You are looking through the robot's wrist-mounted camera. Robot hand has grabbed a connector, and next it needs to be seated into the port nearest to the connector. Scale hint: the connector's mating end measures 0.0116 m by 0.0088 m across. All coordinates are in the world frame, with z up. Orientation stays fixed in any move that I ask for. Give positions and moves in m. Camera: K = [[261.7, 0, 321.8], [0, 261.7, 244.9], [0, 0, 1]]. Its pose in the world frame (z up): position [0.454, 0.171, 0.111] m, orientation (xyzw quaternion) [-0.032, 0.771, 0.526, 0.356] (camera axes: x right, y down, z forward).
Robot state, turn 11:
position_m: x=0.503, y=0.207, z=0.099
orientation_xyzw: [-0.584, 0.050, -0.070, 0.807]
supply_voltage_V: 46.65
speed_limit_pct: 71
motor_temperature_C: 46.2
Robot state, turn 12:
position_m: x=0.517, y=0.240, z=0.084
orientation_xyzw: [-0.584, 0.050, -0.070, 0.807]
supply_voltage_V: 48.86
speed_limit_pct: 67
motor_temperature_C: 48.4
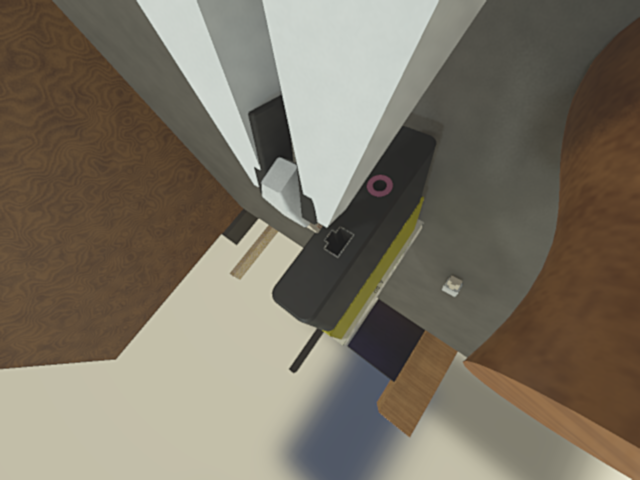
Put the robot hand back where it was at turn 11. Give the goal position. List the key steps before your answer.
Now at x=0.517, y=0.240, z=0.084
Move by x=-0.014, y=-0.033, z=0.015
x: 0.517 - 0.014 = 0.503
y: 0.240 - 0.033 = 0.207
z: 0.084 + 0.015 = 0.099
=> x=0.503, y=0.207, z=0.099

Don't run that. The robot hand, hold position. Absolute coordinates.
x=0.517, y=0.240, z=0.084
